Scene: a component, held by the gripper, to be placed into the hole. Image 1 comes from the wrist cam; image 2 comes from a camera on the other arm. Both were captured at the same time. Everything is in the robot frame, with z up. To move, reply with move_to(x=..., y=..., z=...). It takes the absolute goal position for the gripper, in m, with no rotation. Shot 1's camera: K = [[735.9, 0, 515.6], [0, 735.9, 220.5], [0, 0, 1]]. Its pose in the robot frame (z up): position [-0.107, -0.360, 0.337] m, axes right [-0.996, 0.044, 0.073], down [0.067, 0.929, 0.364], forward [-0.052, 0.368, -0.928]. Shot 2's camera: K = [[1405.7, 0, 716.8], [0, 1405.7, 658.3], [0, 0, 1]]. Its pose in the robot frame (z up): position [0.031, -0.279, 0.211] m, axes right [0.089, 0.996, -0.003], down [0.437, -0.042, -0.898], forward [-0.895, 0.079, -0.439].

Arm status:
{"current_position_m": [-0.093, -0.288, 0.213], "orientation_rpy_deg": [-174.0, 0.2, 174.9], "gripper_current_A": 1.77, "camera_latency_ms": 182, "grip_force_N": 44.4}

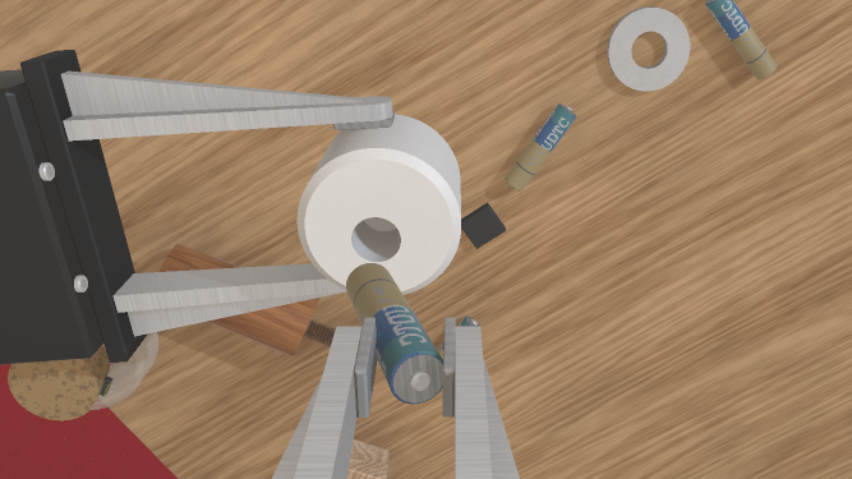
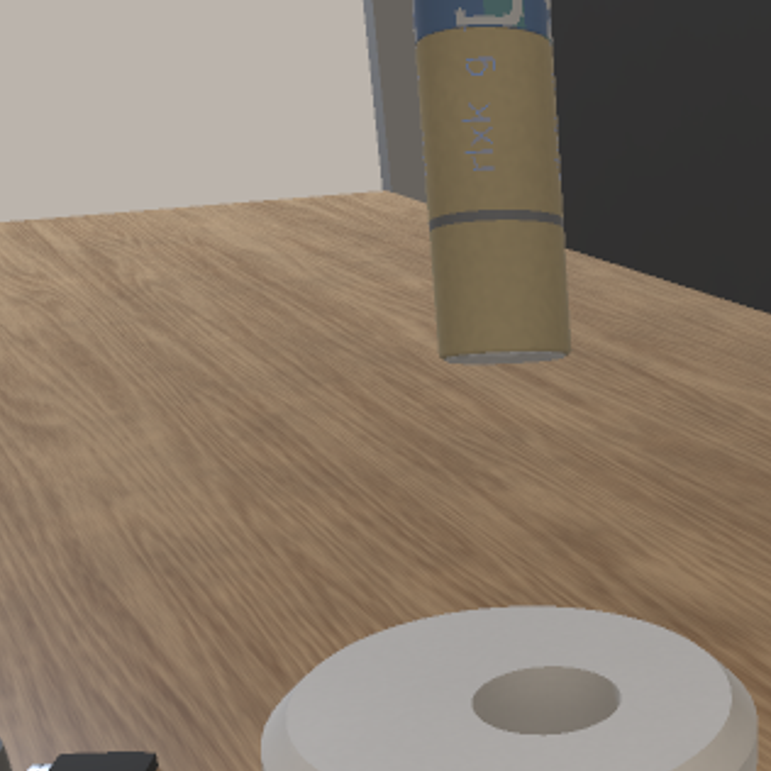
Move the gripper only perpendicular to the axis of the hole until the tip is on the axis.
move_to(x=-0.092, y=-0.286, z=0.213)

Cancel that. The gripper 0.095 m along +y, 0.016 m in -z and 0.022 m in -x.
move_to(x=-0.115, y=-0.193, z=0.197)

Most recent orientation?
[-174.0, 0.2, 174.9]
